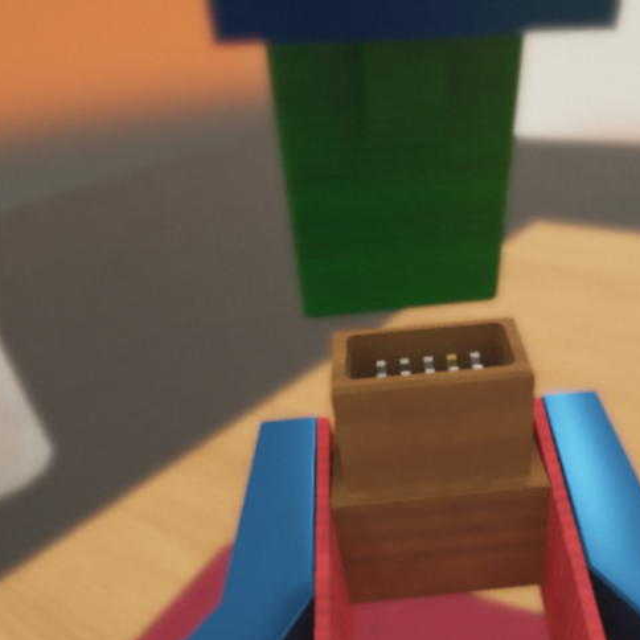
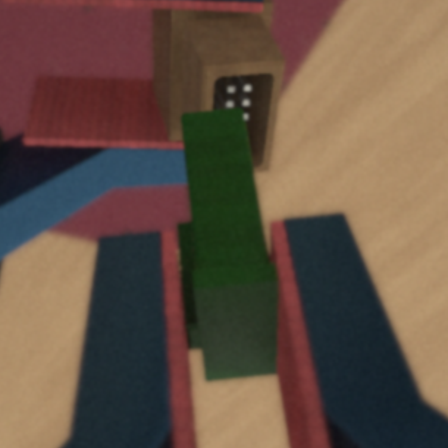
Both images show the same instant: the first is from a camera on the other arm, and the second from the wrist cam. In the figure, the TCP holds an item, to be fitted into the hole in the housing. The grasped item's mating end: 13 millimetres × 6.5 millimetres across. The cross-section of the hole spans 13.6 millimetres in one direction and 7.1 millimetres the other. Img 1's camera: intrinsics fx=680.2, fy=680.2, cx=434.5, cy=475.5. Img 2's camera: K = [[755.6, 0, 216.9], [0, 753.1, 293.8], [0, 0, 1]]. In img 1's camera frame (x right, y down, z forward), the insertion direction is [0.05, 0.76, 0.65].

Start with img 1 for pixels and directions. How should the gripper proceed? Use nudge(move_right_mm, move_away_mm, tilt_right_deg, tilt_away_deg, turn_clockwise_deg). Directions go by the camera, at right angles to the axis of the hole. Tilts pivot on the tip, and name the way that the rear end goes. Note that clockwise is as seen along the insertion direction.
nudge(2.0, 5.3, -4, 8, 7)
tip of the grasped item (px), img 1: [395, 285]
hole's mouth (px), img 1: [428, 349]
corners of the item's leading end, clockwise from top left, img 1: [296, 268], [476, 252], [499, 303], [303, 323]
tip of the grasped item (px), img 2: [214, 156]
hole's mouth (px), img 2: [240, 124]
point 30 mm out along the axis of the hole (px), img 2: [321, 310]
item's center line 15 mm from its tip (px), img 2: [228, 260]
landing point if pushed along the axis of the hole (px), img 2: [198, 113]
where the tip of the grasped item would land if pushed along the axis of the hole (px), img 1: [405, 386]
